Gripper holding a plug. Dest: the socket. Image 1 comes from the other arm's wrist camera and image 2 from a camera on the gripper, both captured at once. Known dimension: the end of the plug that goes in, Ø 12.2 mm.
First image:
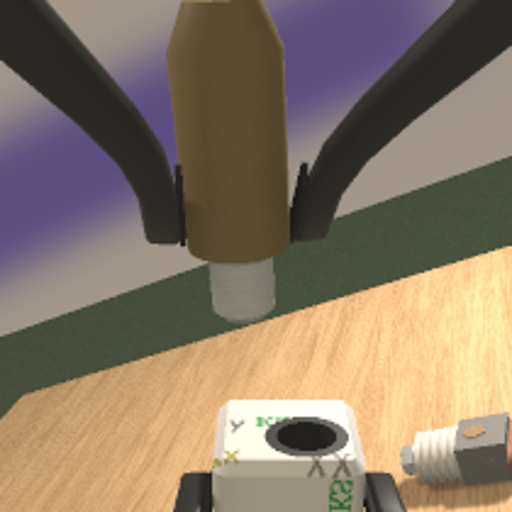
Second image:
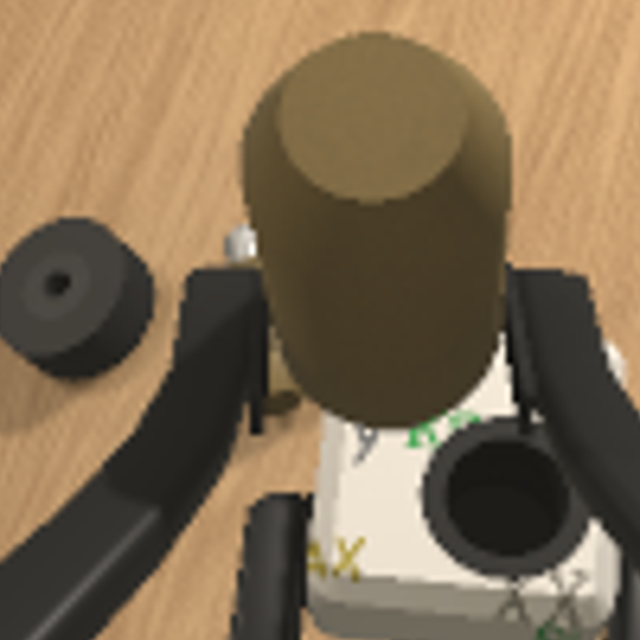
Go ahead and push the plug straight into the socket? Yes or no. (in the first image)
No. Tilt the plug's tail end 2.9 deg right and 5.1 deg farther from the camera, pivoting on its tip. Shift the plug 13.0 mm right. Then push it straight in.
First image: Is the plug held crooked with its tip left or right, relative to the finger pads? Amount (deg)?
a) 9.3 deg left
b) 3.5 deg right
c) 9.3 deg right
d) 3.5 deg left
b
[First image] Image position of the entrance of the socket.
[306, 436]
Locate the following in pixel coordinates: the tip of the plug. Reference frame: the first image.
[244, 314]
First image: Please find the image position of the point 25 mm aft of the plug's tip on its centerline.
[235, 184]
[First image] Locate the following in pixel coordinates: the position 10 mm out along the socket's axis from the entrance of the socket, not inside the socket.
[307, 394]
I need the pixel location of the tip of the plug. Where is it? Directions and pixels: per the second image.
[392, 375]
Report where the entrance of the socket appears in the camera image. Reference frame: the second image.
[507, 497]
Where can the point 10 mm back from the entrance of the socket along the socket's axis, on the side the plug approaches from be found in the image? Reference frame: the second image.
[516, 462]
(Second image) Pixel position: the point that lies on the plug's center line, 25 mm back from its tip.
[384, 274]
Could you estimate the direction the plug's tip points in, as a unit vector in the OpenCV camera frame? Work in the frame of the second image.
[0.05, 0.38, 0.92]
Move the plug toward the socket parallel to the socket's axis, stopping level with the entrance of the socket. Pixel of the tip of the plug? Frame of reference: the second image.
[383, 479]
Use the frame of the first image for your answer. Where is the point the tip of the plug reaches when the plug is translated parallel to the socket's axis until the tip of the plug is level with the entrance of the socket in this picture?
[246, 435]
